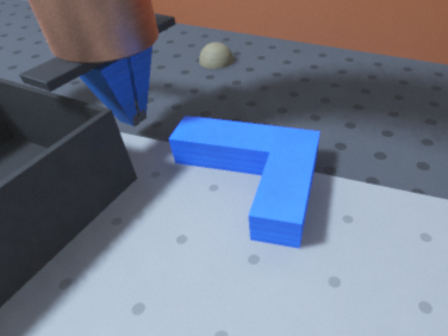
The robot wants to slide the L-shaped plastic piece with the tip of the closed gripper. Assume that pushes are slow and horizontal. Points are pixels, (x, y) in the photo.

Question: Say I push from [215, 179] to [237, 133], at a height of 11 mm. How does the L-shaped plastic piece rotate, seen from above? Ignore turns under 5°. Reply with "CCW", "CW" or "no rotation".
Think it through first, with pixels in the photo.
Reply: In the photo, it goes mostly up.
The center of mass is at [258, 163].
The push's line passes left of the center of mass.
Pushing up, left of the center of mass, turns it clockwise.
Answer: CW
